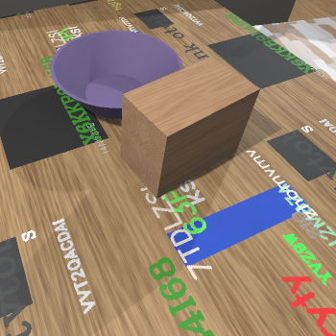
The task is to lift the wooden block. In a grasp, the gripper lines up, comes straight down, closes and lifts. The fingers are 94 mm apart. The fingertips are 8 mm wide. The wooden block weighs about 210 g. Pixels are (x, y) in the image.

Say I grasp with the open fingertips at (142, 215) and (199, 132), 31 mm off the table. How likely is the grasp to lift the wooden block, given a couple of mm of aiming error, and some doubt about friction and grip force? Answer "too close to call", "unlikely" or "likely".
unlikely
